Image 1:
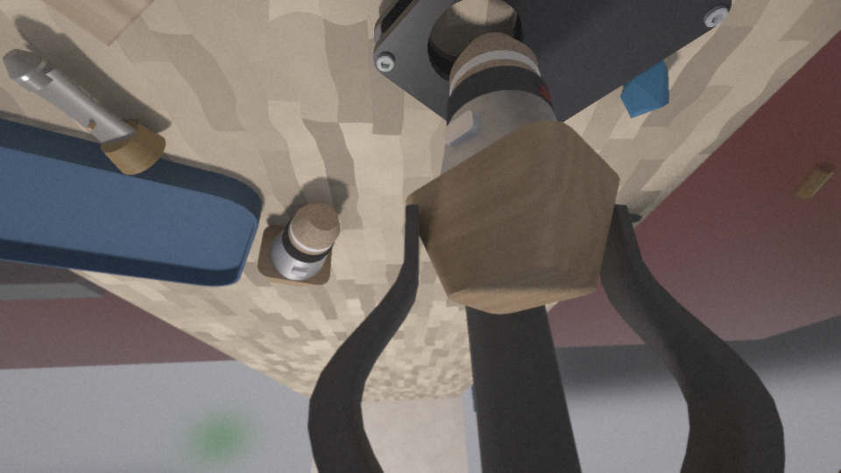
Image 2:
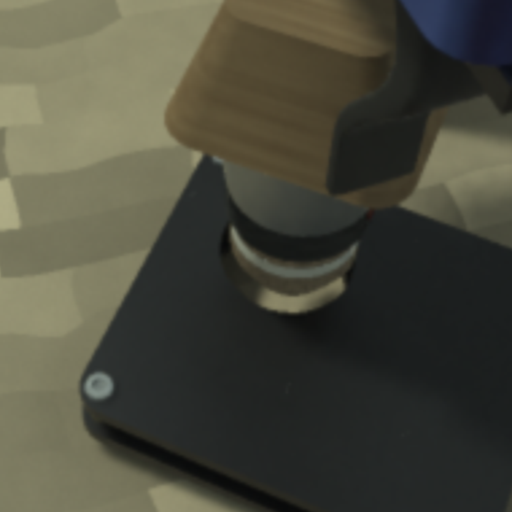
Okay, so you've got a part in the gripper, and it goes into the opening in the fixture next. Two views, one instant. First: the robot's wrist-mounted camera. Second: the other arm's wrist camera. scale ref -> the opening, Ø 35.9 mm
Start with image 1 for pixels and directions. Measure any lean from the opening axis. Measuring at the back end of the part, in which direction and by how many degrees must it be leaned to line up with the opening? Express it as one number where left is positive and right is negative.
-3°

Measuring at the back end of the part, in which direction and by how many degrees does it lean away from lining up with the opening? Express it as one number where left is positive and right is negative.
+3°

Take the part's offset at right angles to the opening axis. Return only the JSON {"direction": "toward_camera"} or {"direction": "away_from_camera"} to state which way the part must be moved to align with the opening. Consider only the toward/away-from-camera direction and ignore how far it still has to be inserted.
{"direction": "toward_camera"}

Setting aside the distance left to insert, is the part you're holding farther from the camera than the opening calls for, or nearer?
Farther

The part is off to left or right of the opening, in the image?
Right

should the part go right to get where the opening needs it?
no

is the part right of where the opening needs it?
yes
